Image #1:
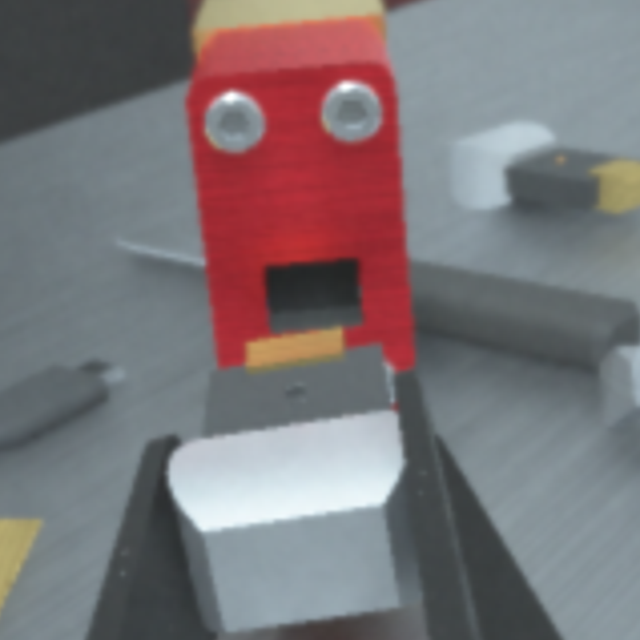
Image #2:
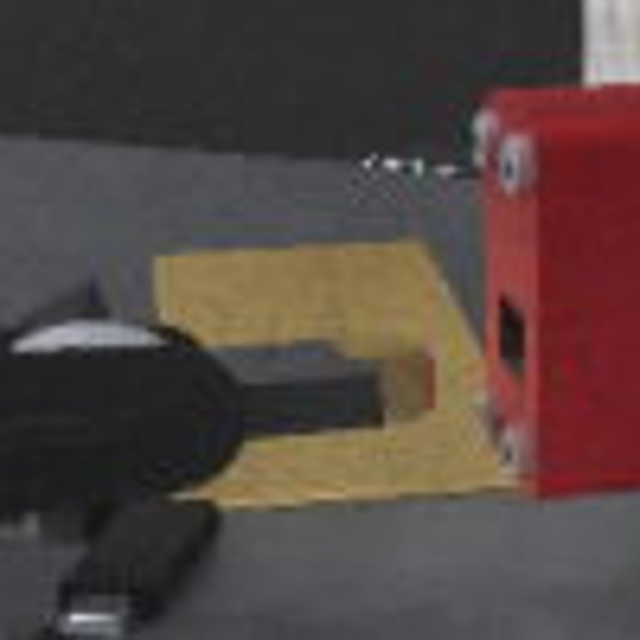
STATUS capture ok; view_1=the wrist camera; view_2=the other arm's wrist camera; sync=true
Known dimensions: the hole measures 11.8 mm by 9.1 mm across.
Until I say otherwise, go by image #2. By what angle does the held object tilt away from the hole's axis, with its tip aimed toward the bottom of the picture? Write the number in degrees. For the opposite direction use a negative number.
0
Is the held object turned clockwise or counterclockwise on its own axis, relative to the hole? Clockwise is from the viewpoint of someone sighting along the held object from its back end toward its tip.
counterclockwise
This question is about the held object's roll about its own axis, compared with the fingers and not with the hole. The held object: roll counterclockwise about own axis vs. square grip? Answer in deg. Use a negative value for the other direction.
-7
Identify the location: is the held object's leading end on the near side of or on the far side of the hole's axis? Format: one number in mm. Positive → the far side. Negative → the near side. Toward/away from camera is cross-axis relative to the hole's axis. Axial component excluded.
+3.3
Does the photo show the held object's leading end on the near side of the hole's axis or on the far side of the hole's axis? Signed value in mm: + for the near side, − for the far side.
-3.3
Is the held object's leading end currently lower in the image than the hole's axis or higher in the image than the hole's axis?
lower
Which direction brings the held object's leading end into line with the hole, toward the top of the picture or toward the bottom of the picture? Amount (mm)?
up, 3.2 mm
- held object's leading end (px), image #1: (300, 358)
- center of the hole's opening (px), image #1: (313, 295)
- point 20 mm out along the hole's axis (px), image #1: (315, 356)
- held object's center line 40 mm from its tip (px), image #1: (301, 517)
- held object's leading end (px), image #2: (427, 374)
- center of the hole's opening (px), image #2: (511, 339)
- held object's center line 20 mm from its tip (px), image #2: (263, 389)
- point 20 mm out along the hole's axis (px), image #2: (348, 354)
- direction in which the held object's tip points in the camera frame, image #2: [0.97, -0.11, 0.20]
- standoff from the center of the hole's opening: 10.1 mm
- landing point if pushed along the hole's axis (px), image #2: (507, 367)
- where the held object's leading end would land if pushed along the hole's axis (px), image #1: (300, 328)
